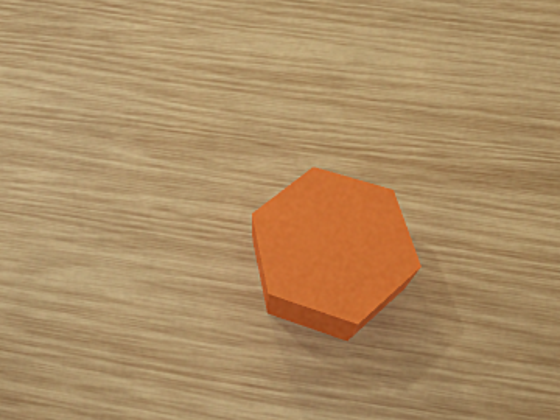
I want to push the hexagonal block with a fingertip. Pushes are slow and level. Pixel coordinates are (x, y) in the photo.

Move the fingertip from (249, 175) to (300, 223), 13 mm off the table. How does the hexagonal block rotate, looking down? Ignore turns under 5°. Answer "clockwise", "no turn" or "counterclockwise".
no turn
